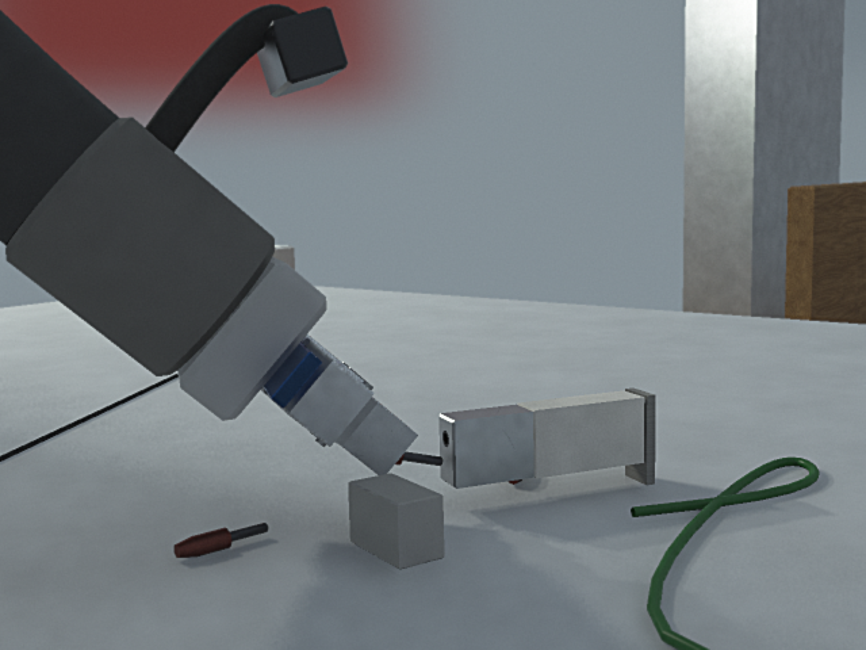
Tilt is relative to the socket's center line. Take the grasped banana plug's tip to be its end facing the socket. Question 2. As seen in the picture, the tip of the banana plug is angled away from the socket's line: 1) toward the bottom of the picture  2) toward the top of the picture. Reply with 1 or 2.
1
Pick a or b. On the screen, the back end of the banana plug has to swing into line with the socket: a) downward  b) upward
a
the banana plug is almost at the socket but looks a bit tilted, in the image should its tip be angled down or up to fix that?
its tip should be angled up.
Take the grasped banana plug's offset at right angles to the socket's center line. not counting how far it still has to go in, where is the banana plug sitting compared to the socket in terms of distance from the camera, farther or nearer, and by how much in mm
farther, 3.7 mm
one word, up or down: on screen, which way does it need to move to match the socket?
up
